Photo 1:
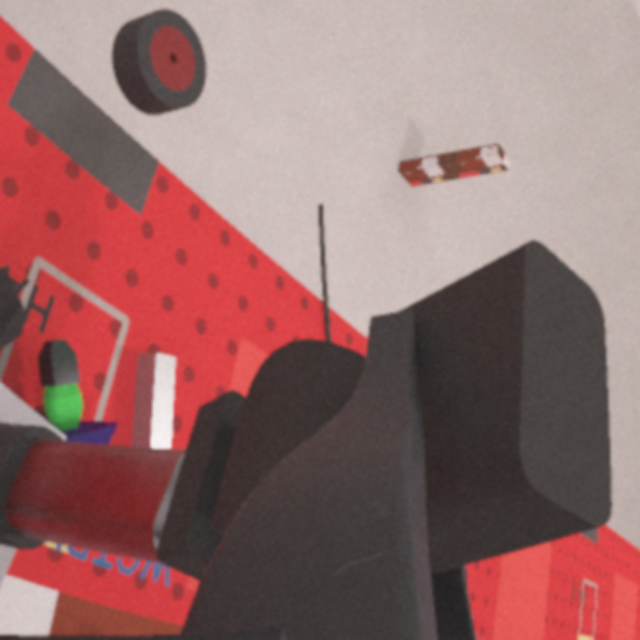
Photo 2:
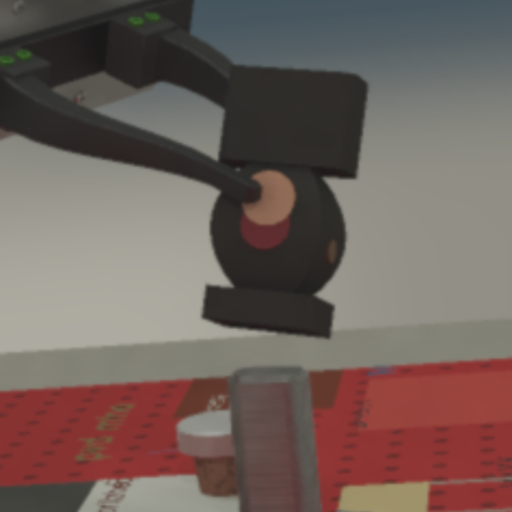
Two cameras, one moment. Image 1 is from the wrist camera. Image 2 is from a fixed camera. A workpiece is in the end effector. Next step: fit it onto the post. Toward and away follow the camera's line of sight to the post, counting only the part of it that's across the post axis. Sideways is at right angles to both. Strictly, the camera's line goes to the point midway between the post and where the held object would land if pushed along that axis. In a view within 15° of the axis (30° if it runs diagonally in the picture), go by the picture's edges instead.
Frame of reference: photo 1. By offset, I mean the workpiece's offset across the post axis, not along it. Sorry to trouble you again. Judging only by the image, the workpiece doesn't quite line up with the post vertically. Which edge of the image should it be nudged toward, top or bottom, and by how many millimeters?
Bottom, 1 mm

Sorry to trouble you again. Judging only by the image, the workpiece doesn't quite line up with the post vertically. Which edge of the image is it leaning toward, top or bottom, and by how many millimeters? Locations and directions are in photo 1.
Top, 1 mm

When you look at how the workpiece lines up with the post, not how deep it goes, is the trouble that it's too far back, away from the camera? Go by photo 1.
No

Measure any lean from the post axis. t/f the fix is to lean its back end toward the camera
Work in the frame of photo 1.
false

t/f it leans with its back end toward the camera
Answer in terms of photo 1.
true

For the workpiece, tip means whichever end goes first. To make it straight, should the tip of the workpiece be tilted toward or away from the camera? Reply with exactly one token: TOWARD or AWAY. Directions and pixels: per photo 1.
TOWARD

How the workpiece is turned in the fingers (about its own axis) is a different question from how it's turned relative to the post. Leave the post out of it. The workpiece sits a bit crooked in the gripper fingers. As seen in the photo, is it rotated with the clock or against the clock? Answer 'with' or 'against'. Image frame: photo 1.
against

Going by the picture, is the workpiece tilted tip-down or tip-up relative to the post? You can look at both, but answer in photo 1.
tip-down

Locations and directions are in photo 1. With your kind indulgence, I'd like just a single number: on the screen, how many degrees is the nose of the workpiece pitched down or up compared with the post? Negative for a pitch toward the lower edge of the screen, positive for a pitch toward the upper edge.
-14°

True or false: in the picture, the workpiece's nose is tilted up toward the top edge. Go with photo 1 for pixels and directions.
False
